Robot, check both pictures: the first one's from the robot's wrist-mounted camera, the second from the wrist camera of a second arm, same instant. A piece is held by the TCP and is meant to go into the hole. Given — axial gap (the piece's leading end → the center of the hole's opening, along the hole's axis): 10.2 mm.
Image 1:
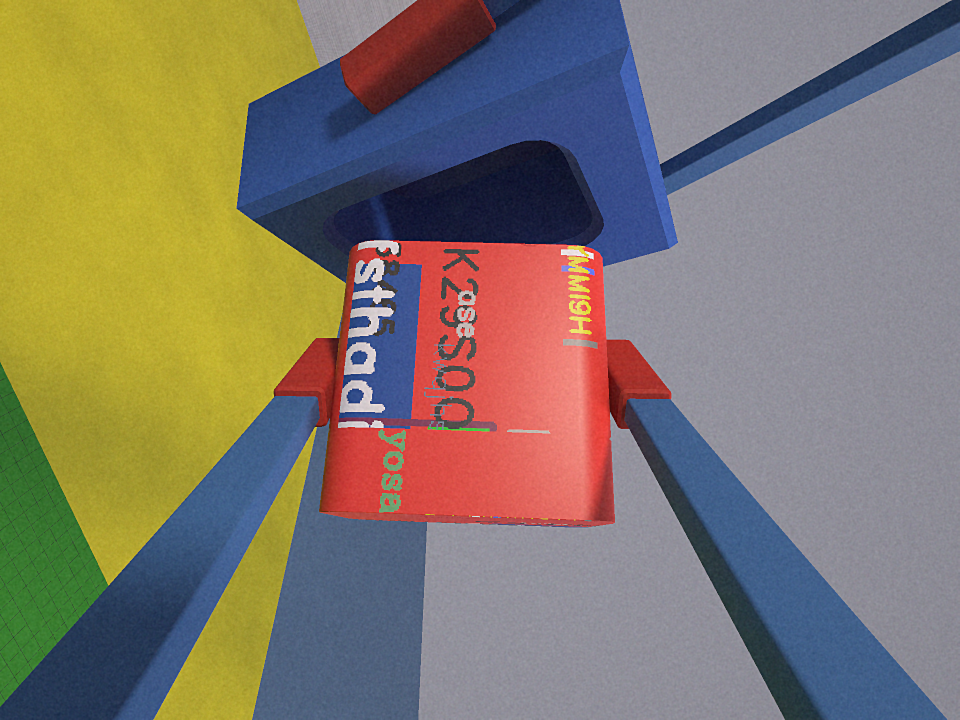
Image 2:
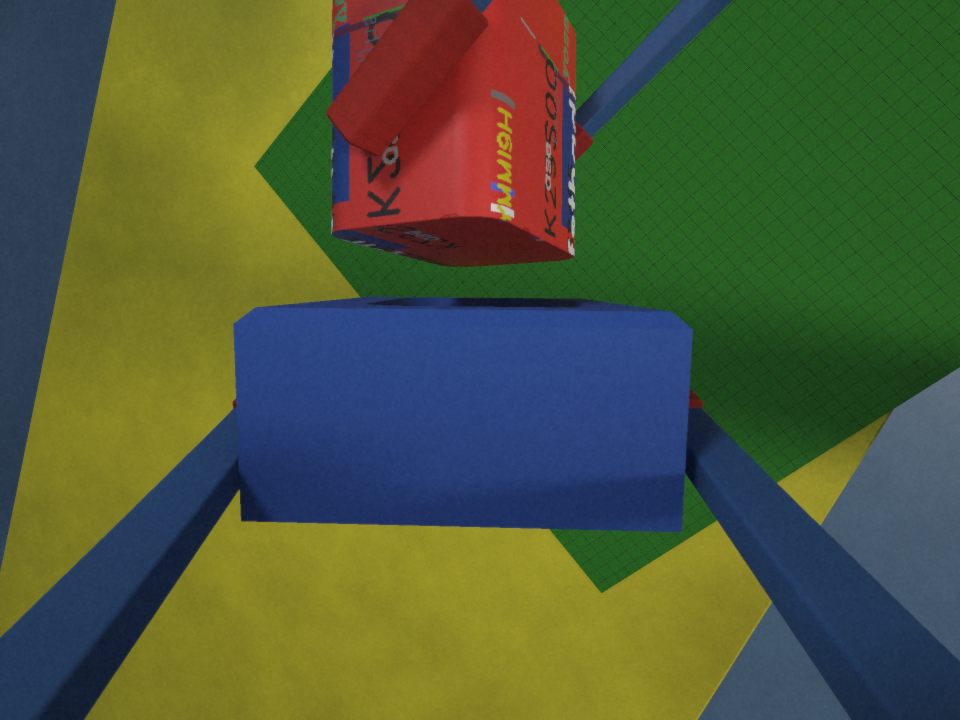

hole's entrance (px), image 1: [465, 231]
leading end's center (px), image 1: [475, 282]
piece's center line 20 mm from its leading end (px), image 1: [472, 377]
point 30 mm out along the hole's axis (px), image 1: [475, 368]
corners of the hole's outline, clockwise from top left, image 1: [318, 225], [553, 137], [601, 237], [408, 294]
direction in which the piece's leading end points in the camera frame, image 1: [0.04, -0.94, 0.33]
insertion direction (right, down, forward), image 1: [-0.06, -0.92, 0.38]
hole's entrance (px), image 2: [482, 301]
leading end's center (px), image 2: [465, 248]
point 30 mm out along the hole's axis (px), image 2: [484, 141]
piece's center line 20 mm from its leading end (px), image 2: [465, 143]
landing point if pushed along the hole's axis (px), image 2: [464, 301]
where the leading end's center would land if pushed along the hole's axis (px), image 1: [472, 240]
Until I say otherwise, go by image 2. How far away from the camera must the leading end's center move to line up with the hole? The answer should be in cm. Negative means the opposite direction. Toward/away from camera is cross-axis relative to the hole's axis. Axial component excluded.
-0.02
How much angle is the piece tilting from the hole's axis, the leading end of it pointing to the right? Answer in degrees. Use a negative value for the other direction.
0
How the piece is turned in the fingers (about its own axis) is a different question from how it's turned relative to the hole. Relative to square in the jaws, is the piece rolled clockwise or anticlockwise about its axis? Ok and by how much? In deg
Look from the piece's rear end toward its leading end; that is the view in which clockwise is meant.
1 degree anticlockwise
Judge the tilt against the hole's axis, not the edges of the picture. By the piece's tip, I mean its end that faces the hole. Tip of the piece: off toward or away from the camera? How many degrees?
Toward, 6°
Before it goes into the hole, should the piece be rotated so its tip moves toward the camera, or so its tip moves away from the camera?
It should be rotated so its tip moves away from the camera.
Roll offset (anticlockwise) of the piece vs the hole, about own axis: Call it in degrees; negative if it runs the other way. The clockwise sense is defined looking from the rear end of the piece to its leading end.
-25
